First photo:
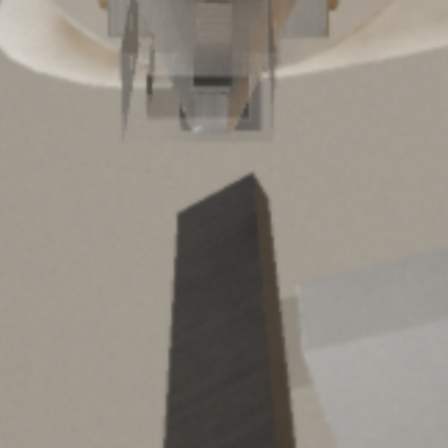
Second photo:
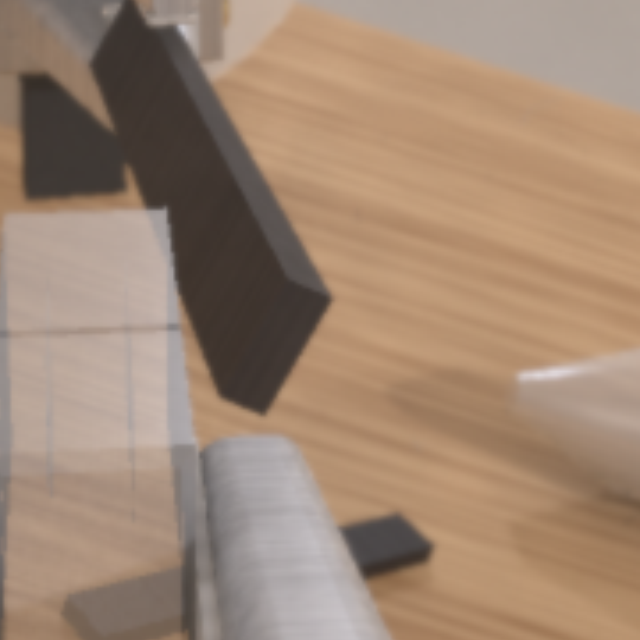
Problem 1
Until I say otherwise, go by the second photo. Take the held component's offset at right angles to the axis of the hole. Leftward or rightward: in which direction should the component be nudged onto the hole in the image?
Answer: Leftward
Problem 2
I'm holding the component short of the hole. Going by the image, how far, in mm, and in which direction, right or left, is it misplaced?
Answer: 10.9 mm, right
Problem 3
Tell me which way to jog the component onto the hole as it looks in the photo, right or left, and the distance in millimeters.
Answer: Left, 10.9 millimeters
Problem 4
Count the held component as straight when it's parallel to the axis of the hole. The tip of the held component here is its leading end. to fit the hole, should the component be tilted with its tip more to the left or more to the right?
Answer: left
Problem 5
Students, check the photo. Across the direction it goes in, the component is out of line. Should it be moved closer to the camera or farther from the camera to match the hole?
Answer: Closer
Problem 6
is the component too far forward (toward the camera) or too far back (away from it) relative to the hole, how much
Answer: too far back, 3.5 mm
